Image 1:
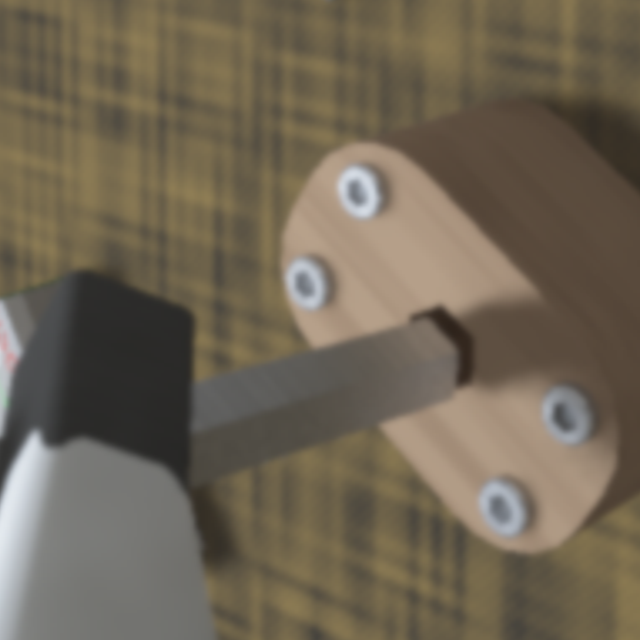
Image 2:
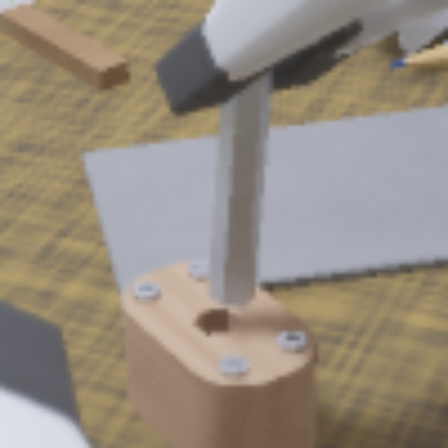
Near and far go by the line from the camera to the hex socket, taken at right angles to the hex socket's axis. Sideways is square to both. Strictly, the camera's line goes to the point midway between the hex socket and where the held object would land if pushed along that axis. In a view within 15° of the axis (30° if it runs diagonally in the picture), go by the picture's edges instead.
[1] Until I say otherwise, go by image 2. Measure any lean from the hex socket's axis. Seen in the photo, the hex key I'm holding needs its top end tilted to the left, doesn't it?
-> Yes

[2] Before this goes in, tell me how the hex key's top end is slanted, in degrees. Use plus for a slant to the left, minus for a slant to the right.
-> -4°

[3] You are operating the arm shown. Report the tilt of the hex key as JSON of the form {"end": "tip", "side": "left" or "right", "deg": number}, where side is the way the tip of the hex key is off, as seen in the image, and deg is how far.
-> {"end": "tip", "side": "left", "deg": 4}

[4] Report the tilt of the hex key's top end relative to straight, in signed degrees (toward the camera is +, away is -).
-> -5°

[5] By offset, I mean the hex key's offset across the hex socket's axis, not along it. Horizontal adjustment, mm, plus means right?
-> -2.4 mm

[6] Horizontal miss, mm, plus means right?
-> 2.4 mm
